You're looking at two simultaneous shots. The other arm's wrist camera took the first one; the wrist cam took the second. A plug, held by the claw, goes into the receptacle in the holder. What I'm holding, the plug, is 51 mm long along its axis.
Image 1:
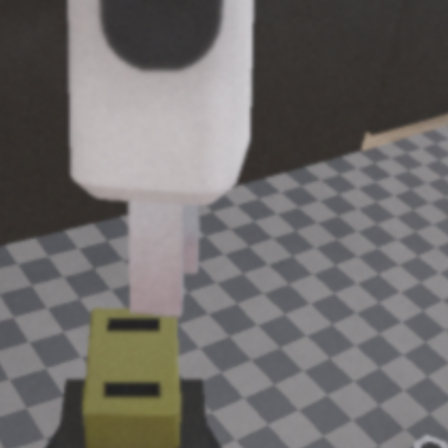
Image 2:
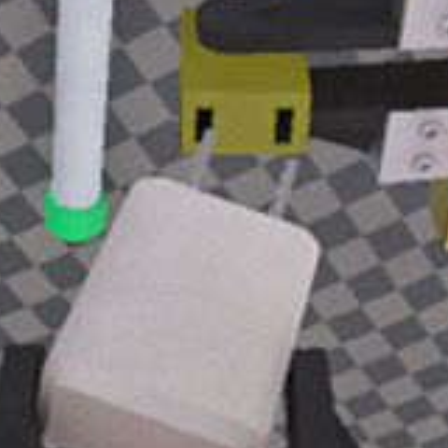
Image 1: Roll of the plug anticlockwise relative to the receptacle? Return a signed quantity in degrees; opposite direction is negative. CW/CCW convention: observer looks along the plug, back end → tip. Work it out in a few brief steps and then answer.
Across its tip, its midline runs from [142, 289] to [189, 293]
Matched to the receptacle, that would run from [141, 291] to [190, 291]
So it's rolled about 12° clockwise
Answer: -12
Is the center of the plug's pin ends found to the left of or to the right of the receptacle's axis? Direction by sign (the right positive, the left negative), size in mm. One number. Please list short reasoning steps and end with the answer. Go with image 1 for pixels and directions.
Tip at [165, 291], receptacle at [132, 356]
Gap along the axis ≈ 12.4 mm
Pushed straight in, it lands at [164, 355]
Its miss has a component of 32.0 px to the right
Scale that way ≈ 7.16 px/mm
Offset = 32.0 / 7.16 = 4.5 mm
Answer: 4.5
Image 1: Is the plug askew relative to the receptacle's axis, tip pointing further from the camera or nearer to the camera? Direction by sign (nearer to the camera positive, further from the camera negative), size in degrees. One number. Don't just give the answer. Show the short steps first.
If it were straight, the plug would be seen about 47° from end-on
It's seen about 63° from end-on
Its back end leans 63 - 47 = 16° further from the camera, so its tip points nearer to the camera
Answer: 16
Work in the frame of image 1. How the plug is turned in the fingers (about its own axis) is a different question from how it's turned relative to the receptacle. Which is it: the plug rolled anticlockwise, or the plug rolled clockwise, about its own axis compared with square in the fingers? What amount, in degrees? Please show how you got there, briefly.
Across its tip, its midline runs from [142, 289] to [189, 293]
Square in the fingers, that would run from [141, 291] to [190, 291]
So it's rolled about 12° clockwise
Answer: Clockwise, 12°
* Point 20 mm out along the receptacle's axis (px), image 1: [130, 247]
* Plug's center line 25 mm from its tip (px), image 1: [167, 105]
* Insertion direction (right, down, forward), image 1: [0.00, 0.90, 0.44]
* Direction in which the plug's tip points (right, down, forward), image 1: [0.00, 0.98, 0.17]
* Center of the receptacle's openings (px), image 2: [244, 125]
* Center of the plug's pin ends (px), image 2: [248, 158]
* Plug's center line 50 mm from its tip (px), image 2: [142, 437]
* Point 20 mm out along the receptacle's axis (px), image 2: [249, 215]
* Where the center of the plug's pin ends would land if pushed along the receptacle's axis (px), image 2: [245, 104]
